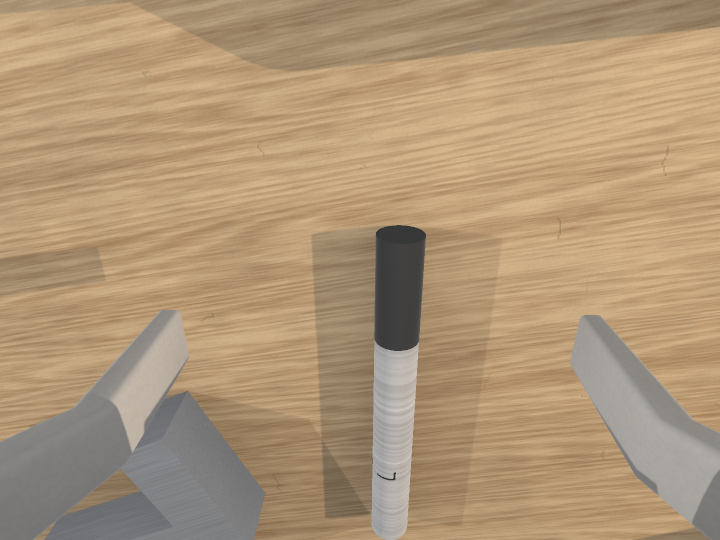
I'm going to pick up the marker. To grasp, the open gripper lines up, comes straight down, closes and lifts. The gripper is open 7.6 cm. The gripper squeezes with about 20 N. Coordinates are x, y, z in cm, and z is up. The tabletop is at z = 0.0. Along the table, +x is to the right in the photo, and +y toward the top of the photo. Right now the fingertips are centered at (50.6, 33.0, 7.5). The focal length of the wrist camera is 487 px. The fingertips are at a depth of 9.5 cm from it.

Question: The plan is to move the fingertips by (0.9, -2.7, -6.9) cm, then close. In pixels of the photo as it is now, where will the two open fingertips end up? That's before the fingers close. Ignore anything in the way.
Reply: (293, 288) and (514, 291)

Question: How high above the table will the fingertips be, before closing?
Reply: 0.7 cm

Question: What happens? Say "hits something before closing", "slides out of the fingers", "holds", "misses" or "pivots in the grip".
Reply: holds

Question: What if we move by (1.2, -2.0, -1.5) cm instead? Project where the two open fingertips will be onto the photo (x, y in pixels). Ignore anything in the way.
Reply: (268, 369) and (586, 374)

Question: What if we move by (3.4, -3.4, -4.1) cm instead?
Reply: (363, 353) and (619, 357)

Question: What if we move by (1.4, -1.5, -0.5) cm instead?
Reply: (268, 381) and (620, 387)

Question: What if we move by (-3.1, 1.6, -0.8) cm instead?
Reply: (32, 243) and (413, 246)

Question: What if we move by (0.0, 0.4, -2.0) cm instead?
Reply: (212, 271) and (546, 275)

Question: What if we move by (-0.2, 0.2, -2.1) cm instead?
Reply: (205, 280) and (533, 283)

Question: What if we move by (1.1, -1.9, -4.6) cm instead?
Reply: (285, 303) and (542, 306)
